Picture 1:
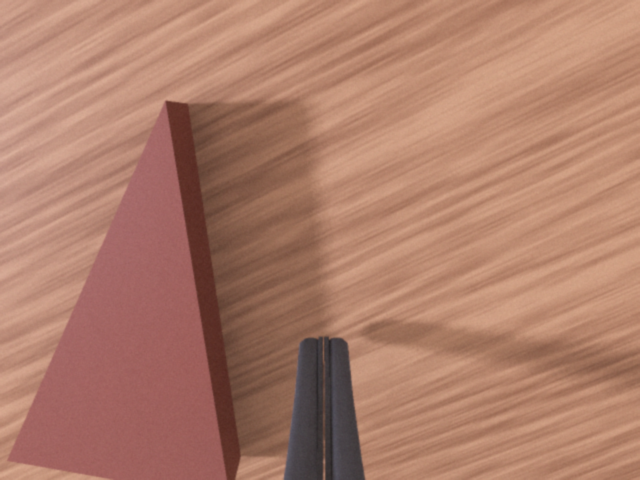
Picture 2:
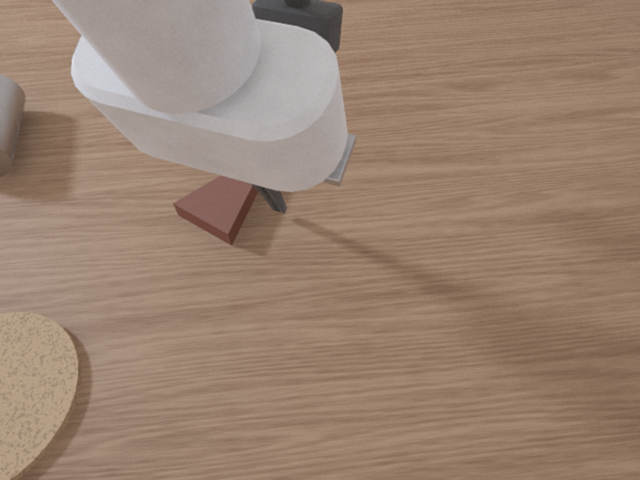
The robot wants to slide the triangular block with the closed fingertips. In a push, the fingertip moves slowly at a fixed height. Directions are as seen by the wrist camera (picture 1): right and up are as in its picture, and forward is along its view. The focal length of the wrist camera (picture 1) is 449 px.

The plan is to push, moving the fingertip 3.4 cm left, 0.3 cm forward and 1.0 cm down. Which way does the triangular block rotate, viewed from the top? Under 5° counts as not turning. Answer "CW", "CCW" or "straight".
CW

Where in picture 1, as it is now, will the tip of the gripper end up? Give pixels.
(160, 389)

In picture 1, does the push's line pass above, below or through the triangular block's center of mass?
Below it
